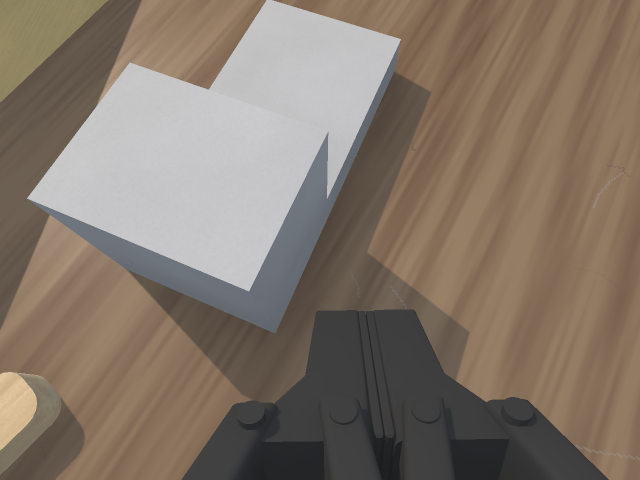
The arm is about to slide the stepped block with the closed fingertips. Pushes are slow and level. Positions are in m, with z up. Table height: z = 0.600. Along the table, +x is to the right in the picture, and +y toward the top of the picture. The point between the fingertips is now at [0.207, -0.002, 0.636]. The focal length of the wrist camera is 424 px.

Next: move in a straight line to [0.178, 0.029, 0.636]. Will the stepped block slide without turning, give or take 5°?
No

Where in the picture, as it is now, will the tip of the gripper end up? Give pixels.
[247, 228]

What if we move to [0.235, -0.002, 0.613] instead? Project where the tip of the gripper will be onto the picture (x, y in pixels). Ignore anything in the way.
[450, 357]

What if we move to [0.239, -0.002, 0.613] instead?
[467, 357]

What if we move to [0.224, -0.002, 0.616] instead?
[415, 356]

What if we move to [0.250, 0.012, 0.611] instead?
[493, 311]
